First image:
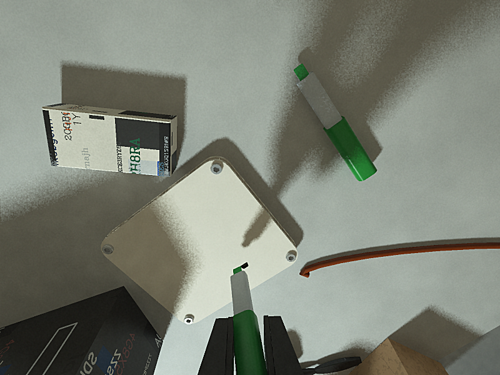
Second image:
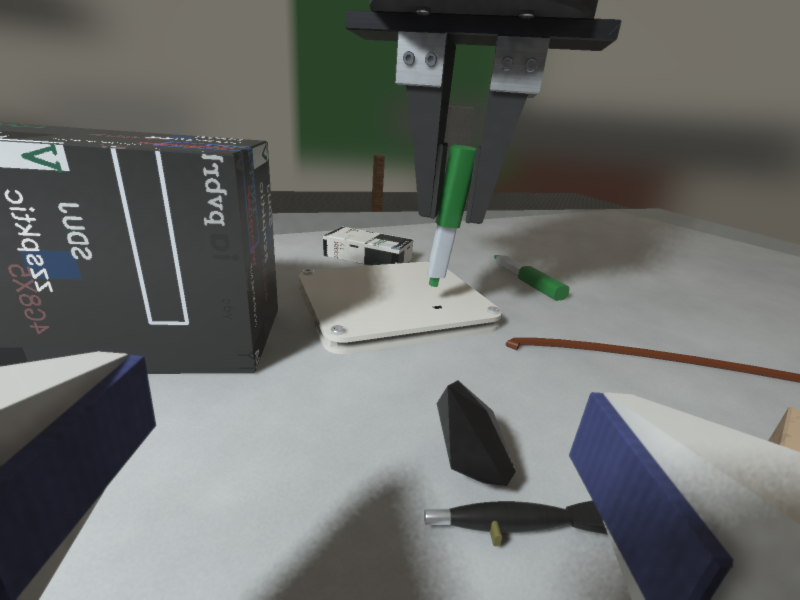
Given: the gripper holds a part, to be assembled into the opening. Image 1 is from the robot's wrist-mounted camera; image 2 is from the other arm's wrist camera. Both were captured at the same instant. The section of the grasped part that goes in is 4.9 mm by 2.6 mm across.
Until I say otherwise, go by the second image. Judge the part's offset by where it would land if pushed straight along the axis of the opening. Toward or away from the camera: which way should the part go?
Toward the camera
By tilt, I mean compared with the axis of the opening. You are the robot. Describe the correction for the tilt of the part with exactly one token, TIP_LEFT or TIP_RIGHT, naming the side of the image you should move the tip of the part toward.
TIP_RIGHT
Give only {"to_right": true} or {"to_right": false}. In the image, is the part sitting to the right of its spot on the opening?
{"to_right": false}
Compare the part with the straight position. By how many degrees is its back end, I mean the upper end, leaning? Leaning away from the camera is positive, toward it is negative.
-4°
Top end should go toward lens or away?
away
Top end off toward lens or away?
toward
